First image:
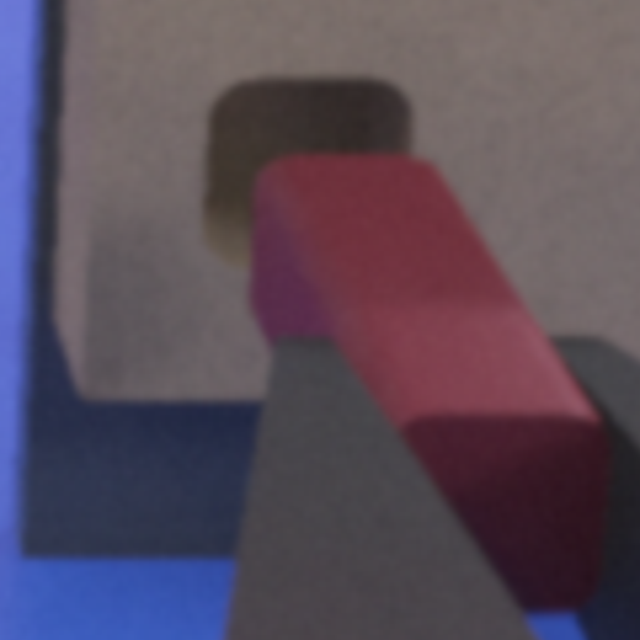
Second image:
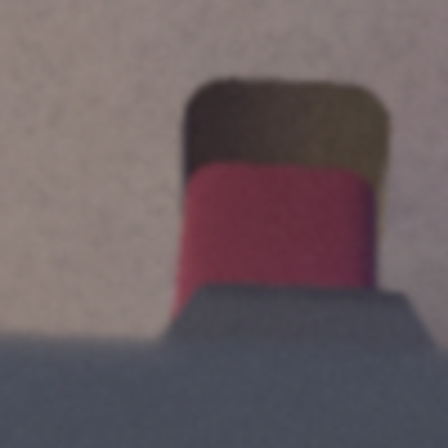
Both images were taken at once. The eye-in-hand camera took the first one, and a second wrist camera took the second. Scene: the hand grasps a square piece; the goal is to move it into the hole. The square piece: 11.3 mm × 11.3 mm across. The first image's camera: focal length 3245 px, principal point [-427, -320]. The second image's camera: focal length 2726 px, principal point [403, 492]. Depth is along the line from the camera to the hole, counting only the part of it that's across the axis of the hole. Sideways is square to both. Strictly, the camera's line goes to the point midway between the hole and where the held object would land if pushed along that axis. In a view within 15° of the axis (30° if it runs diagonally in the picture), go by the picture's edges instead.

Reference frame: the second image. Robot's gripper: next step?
It's lined up and straight, so push it straight in.

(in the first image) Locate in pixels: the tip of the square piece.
[346, 243]

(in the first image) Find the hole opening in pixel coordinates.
[307, 174]

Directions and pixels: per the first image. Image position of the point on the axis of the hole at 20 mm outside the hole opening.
[384, 316]

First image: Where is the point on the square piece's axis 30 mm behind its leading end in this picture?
[481, 495]

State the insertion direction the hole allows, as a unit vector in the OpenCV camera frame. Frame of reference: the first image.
[0.00, -0.26, 0.97]

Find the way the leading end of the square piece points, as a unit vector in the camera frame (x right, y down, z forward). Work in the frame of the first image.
[0.00, -0.26, 0.97]

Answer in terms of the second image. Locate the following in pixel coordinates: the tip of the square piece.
[279, 252]

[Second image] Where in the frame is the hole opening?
[285, 174]

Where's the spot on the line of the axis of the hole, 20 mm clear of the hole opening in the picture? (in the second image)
[276, 332]

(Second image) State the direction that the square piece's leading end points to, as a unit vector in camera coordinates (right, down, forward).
[-0.01, -0.54, 0.84]

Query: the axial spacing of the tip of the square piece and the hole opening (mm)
10.4 mm

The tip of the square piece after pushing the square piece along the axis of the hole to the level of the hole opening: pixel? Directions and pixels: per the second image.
[284, 173]

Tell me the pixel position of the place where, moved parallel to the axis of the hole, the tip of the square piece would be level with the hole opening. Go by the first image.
[308, 173]
